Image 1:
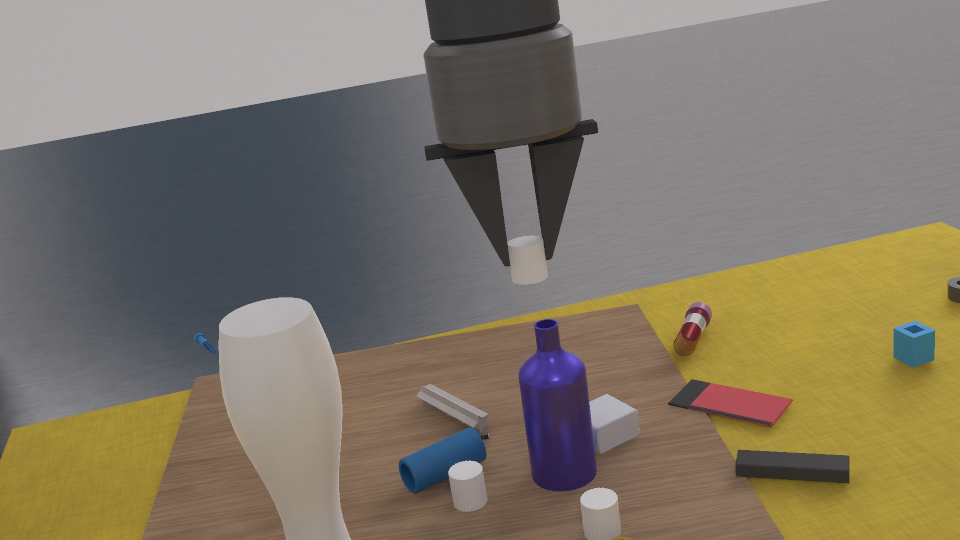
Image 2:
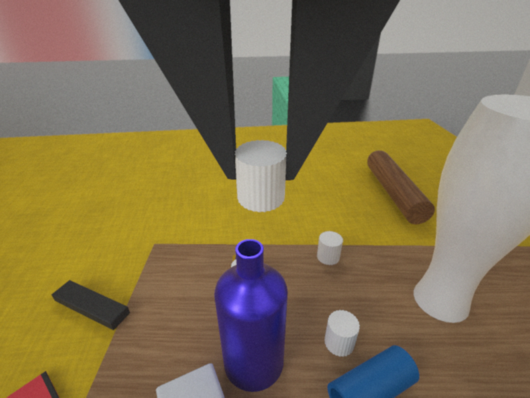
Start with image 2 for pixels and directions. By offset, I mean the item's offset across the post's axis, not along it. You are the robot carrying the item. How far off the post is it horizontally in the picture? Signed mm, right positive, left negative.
+5.6 mm

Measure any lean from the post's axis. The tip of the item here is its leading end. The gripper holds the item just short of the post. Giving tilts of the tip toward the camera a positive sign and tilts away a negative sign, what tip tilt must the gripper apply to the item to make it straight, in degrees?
+4°

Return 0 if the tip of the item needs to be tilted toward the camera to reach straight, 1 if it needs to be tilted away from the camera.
0
